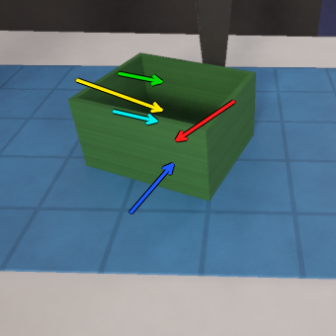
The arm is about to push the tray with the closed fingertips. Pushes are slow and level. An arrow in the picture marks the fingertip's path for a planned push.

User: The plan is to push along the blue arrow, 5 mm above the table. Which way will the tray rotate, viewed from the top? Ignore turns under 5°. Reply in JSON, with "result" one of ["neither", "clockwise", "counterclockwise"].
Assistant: {"result": "counterclockwise"}
